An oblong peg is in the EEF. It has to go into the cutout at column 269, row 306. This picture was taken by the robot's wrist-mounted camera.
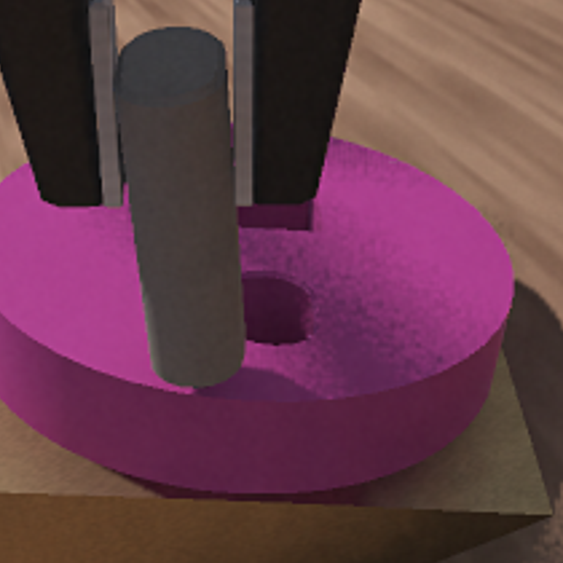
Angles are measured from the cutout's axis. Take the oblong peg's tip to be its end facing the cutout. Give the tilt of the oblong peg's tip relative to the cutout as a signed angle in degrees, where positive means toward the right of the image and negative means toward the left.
+7°
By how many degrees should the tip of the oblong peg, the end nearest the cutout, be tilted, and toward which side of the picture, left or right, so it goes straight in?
7° to the left
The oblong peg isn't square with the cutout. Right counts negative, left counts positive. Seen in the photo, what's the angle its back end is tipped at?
7°
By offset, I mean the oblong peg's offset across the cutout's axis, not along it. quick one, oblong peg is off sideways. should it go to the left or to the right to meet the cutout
to the right
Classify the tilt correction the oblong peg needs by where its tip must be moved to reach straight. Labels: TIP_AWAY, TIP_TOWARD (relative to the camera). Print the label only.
TIP_TOWARD
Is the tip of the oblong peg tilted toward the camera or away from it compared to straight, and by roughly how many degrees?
Away from the camera, 7°
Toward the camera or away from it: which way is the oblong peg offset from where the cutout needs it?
Toward
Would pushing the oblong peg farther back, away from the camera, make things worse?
No
